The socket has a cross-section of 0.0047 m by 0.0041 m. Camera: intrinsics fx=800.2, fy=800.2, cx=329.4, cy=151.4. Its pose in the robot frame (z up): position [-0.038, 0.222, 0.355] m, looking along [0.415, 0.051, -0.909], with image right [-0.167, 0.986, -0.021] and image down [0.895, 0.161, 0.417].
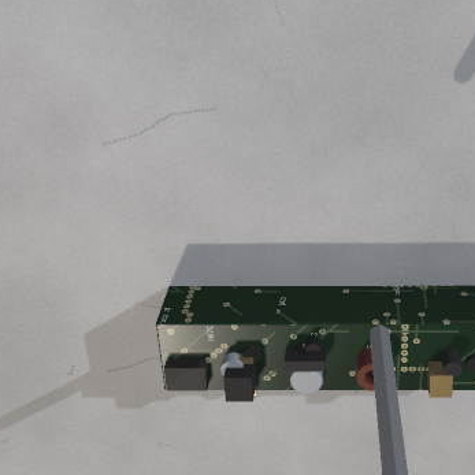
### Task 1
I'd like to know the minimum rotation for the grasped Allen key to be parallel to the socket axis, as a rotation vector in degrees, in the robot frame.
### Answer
[0, 6, 0]

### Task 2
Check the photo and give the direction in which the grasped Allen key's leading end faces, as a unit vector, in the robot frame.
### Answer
[0.11, 0.00, -0.99]

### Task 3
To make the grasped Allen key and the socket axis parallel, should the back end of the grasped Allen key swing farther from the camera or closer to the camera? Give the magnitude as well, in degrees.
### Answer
6 degrees farther

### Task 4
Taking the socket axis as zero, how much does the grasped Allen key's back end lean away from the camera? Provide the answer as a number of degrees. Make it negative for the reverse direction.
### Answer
-6

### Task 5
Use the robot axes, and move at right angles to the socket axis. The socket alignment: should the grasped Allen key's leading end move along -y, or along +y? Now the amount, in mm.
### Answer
5 mm +y

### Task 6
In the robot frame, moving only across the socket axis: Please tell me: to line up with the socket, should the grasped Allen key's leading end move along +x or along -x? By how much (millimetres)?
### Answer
29 mm +x

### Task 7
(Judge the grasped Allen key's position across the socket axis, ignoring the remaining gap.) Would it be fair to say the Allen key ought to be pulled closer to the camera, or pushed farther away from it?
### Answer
pushed

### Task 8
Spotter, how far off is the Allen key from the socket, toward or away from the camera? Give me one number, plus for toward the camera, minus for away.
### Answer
+29 mm

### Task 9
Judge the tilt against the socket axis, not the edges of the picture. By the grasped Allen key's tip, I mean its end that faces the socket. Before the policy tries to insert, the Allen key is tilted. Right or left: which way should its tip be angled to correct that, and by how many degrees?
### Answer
Right, 2 degrees

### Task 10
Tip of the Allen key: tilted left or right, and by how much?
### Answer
Left by 2°

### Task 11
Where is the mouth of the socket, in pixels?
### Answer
(373, 377)

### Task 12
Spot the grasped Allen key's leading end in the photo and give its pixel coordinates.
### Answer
(379, 333)

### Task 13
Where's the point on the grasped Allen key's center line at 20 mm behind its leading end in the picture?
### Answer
(386, 395)

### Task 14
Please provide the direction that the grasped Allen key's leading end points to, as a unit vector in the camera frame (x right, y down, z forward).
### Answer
[0.00, -0.31, 0.95]

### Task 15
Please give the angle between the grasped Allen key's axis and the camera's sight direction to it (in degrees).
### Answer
31

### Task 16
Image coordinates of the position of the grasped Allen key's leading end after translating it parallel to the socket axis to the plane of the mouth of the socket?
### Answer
(375, 271)

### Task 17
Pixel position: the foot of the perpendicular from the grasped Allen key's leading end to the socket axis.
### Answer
(376, 447)
